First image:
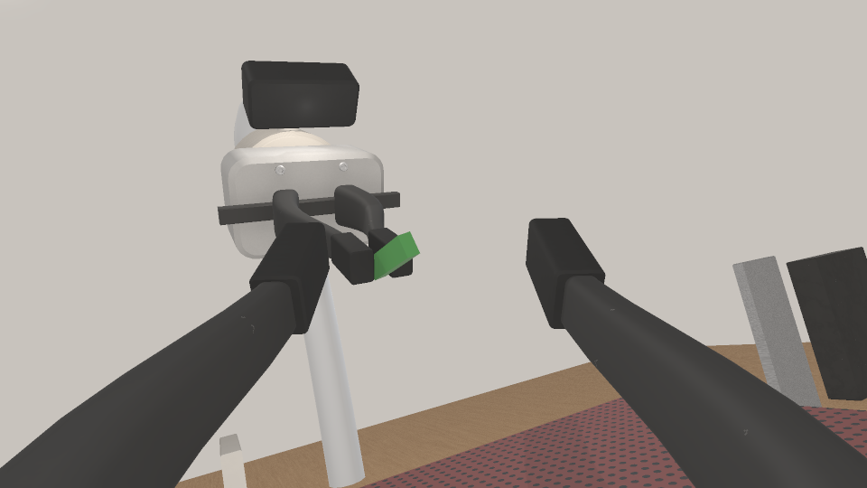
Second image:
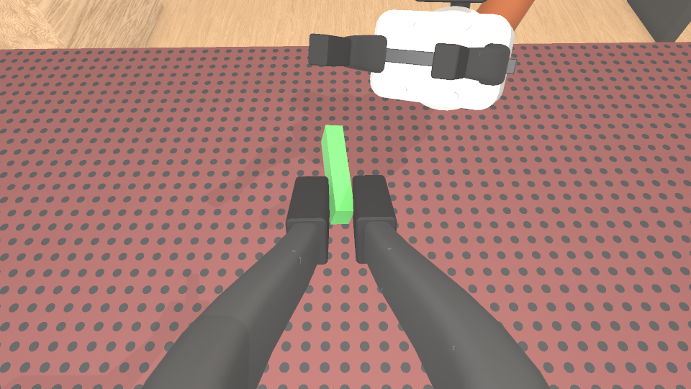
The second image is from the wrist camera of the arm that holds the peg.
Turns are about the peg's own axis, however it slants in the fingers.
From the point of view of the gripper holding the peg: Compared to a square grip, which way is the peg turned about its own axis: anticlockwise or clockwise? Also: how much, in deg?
clockwise, 12 degrees
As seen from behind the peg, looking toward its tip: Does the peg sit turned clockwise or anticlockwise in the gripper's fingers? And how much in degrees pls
clockwise, 12 degrees
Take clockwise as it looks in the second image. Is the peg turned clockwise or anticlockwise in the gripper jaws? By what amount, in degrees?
clockwise, 12 degrees
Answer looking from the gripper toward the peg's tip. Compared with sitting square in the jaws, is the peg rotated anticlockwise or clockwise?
clockwise
